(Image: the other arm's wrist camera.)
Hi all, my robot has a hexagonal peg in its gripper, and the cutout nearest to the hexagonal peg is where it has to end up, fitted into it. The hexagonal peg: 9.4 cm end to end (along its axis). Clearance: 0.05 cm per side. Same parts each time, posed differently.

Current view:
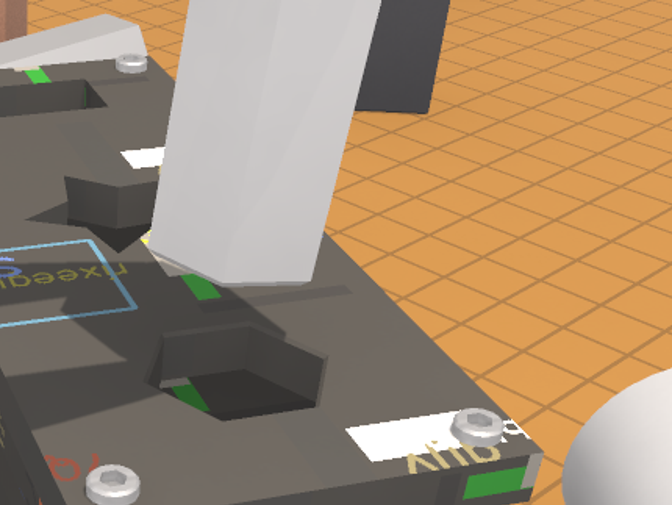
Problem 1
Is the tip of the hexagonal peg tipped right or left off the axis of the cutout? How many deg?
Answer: 5° left
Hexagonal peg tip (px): (232, 254)

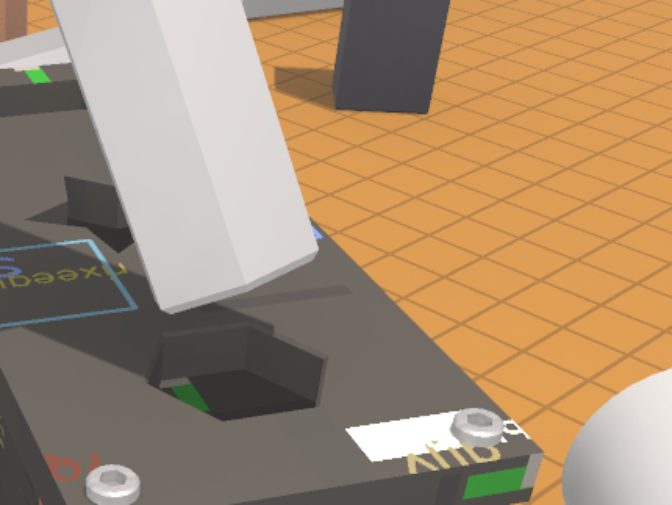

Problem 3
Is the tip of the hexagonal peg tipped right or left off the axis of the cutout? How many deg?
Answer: 25° right
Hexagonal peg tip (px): (236, 283)

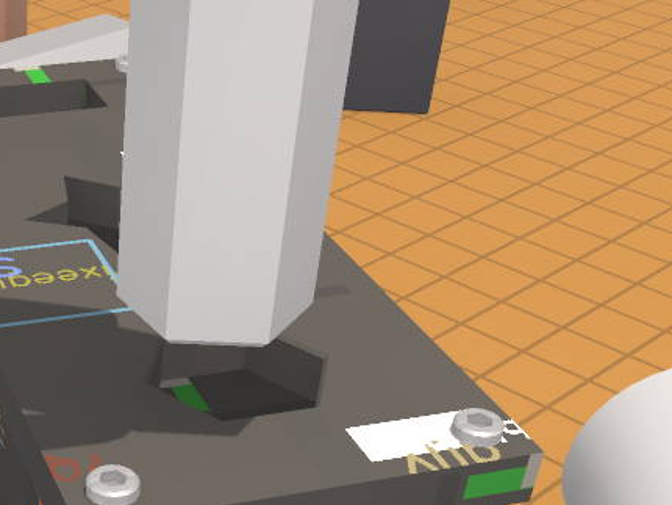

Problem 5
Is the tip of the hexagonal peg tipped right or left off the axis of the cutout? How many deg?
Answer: 0°
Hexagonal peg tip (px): (213, 306)

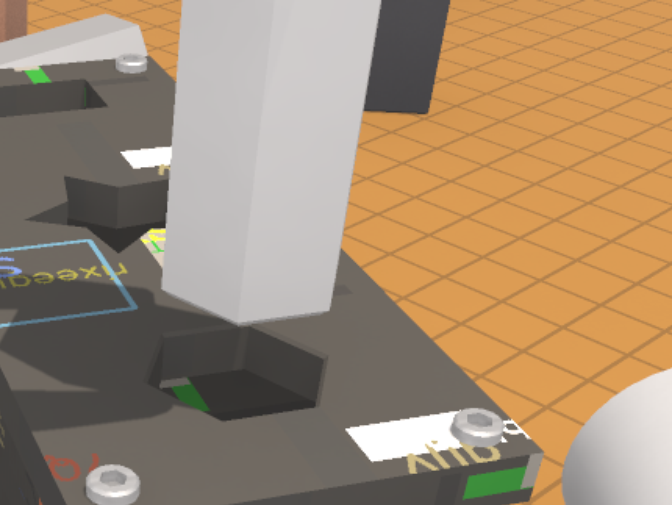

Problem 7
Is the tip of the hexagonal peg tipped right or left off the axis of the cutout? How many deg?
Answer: 0°
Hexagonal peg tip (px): (249, 285)

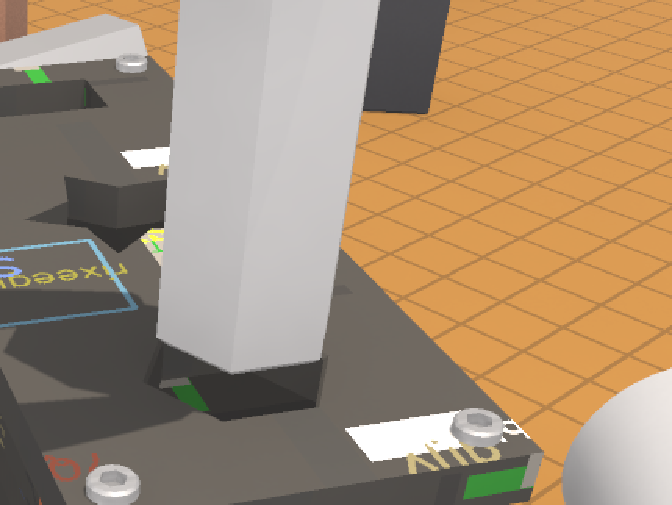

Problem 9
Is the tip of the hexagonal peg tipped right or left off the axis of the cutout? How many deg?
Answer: 0°
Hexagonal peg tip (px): (243, 332)
